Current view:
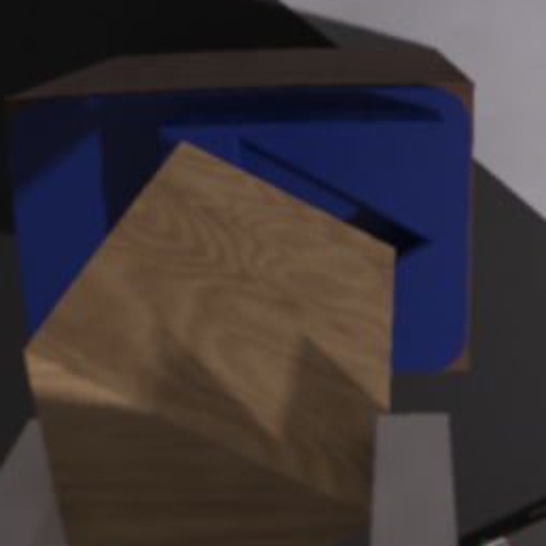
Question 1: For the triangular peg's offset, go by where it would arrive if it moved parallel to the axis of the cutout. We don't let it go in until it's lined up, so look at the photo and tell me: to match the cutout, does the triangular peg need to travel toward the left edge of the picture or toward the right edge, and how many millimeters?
Toward the right edge, 5.4 mm
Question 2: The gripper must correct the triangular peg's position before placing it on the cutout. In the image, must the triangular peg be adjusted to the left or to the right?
To the right
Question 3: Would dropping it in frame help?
Yes
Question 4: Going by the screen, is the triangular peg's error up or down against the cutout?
The error is up on the screen.
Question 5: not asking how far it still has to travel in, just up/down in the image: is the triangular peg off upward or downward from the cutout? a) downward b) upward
b
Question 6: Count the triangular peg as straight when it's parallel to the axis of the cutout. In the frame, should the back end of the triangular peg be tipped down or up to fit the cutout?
up
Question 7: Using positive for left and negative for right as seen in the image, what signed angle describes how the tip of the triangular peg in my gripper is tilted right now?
-2.9°
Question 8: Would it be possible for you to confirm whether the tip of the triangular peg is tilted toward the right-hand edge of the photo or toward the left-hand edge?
It is tilted toward the right-hand edge.
